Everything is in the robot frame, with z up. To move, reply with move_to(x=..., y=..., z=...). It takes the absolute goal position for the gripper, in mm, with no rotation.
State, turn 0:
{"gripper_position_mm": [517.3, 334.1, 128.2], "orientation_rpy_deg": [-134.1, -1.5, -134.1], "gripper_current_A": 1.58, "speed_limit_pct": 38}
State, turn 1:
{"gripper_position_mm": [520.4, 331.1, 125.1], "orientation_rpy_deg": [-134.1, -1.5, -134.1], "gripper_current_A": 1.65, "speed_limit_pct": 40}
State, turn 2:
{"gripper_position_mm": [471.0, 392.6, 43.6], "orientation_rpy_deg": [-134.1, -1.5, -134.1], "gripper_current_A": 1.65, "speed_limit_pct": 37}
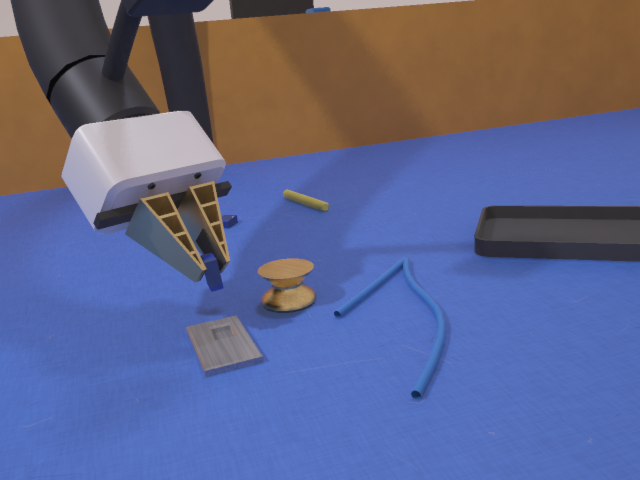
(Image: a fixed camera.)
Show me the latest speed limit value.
37%

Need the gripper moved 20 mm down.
move_to(x=471.0, y=392.6, z=23.6)
